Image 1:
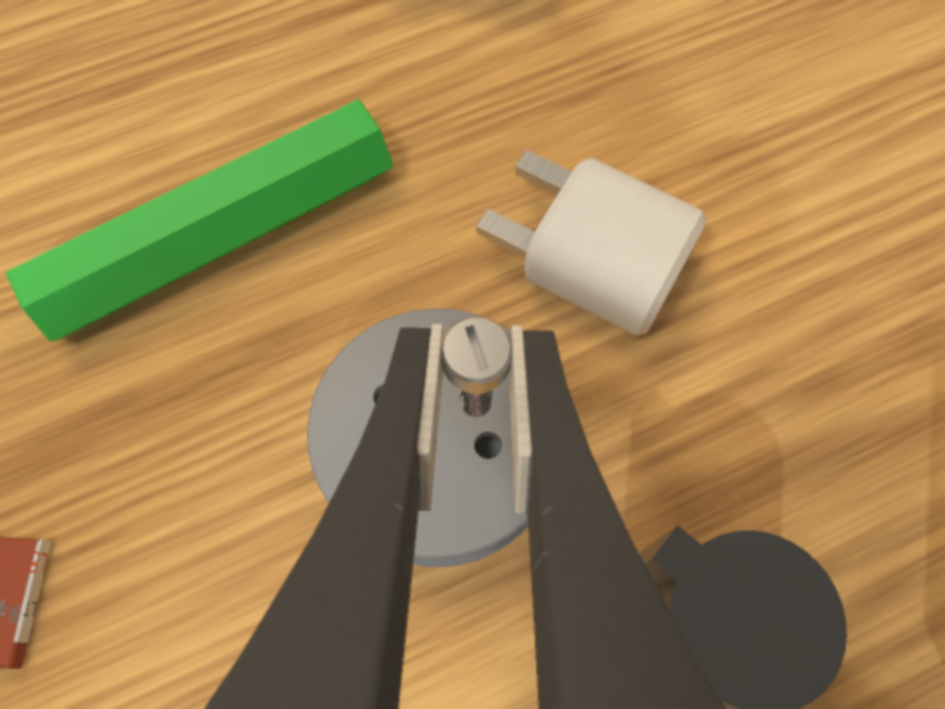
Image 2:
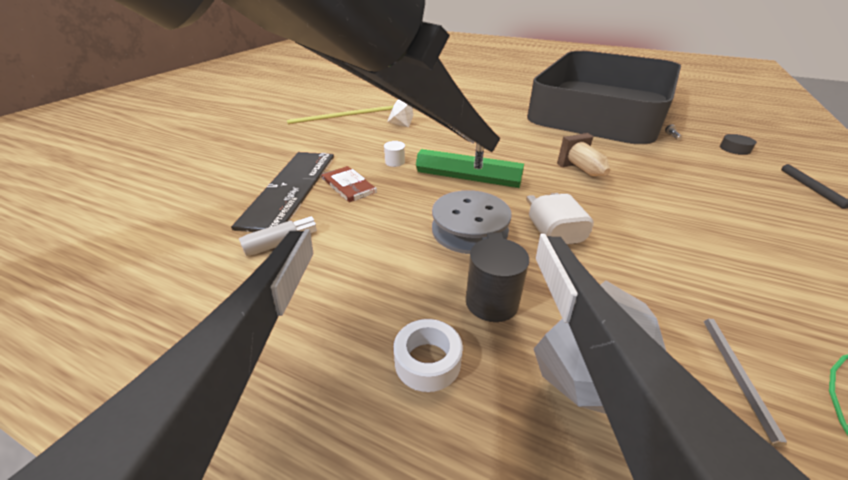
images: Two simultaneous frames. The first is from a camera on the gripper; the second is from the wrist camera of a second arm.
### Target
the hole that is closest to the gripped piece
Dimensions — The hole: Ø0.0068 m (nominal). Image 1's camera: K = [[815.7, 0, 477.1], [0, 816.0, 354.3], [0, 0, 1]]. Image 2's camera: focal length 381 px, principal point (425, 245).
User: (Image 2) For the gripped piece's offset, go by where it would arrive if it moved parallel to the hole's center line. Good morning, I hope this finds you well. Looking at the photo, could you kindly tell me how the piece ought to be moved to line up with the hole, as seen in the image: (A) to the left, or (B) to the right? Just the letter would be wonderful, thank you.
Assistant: B
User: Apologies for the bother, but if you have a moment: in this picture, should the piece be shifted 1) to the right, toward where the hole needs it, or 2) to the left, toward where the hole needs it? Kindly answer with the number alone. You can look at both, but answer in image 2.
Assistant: 1
